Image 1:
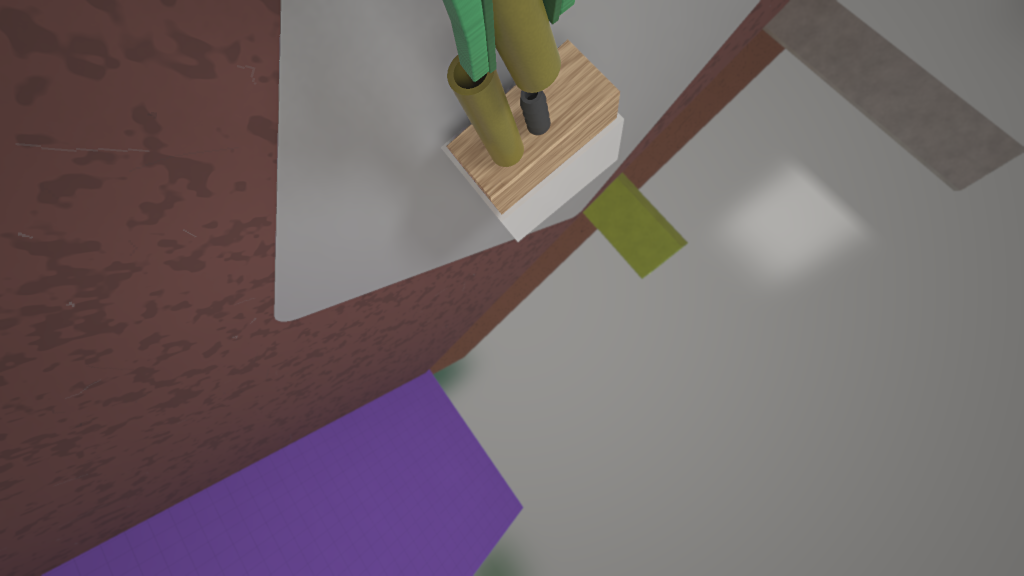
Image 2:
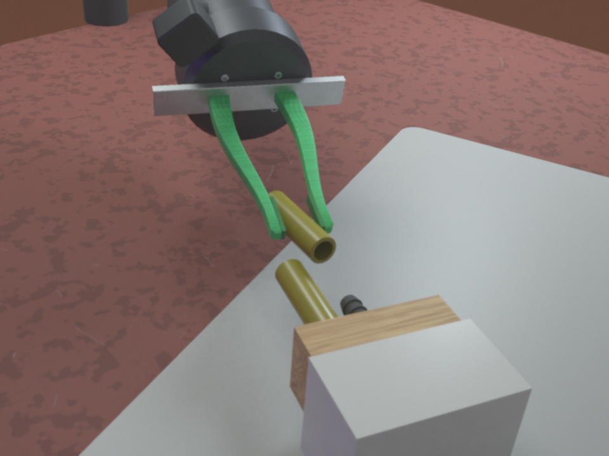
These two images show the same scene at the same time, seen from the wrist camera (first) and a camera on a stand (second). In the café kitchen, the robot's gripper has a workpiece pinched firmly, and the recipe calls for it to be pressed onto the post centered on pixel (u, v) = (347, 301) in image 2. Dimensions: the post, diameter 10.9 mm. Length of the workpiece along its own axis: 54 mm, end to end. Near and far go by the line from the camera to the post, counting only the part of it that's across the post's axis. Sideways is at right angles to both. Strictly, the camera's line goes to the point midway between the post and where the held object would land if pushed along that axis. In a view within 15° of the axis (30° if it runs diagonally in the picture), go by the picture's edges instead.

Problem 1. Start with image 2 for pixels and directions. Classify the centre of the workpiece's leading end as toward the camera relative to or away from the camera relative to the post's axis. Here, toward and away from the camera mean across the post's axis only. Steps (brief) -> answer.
Image 2: leading end at (323, 250), post at (347, 301)
Image 1: leading end at (536, 68), post at (531, 93)
Let g be the gap along the axis, d the offset away from image 2's camera, and s the offset to the right in image 2
s ≈ 4.9 mm
In image 2 it looks 28.0 mm out along the axis: 0.73 g - 0.68 d + 0.01 s = 28.0
In image 1 it looks 6.1 mm out along the axis: 0.57 g + 0.82 d - 0.1 s = 6.1
Solving: g = 27.8 mm, d = -11.3 mm
Answer: toward
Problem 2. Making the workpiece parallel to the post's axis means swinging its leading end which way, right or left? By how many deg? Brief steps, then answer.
Leading end at (323, 250)
30 mm back along its center line: (294, 223)
If it were straight, that would be at (301, 220)
The difference has a component of 7.0 px left
At about 1.86 px/mm, that's 7.0 / 1.86 = 3.8 mm
Its back end leans asin(3.8 / 30) = 7° that way, so its leading end points right
Answer: left, 7°
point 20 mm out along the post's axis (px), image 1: (522, 57)
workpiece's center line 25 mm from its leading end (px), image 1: (510, 8)
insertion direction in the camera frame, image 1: [0.20, 0.10, 0.97]
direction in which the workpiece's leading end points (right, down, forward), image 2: [0.50, 0.47, -0.73]
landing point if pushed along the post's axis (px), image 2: (346, 282)
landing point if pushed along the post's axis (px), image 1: (546, 117)
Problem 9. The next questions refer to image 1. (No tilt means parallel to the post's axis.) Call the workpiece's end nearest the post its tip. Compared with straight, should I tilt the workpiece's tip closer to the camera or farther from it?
Closer to the camera.
